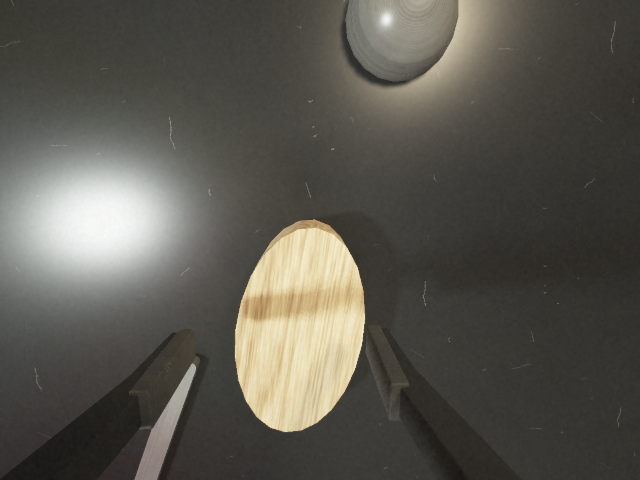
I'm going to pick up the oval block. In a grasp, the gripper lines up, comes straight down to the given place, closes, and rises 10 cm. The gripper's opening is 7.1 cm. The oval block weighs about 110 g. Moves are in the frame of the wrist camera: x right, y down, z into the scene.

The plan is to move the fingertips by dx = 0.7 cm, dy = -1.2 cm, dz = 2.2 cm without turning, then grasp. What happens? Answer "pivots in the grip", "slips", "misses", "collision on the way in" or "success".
misses

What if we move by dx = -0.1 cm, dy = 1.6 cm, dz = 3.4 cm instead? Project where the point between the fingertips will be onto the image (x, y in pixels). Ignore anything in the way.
(288, 350)

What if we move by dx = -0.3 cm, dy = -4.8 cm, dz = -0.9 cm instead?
(271, 225)

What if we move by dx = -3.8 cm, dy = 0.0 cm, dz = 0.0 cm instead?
(190, 341)

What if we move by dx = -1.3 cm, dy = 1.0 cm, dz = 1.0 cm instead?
(255, 356)
